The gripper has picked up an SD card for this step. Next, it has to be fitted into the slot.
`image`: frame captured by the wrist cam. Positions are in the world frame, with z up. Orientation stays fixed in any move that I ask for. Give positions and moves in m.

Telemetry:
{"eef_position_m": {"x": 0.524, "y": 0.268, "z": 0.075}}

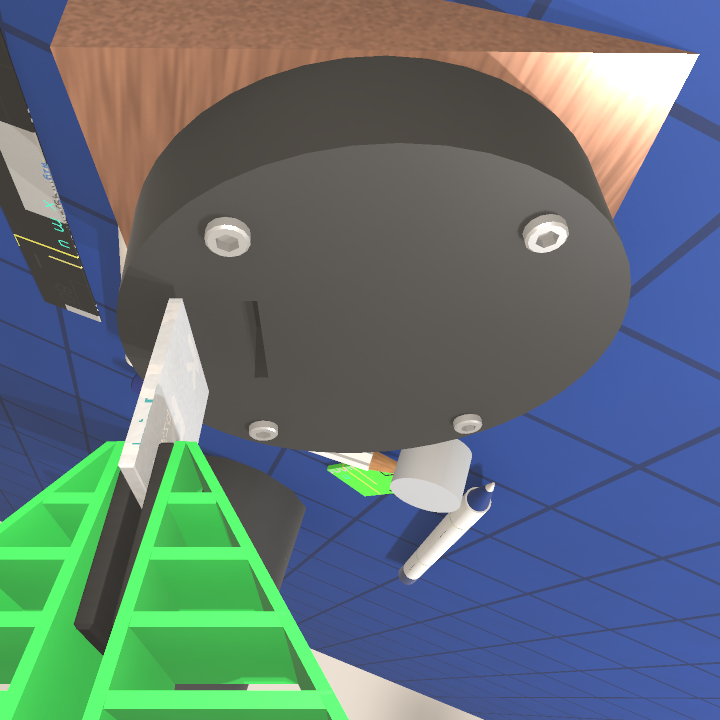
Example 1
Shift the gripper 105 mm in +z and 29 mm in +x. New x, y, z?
{"x": 0.553, "y": 0.268, "z": 0.180}
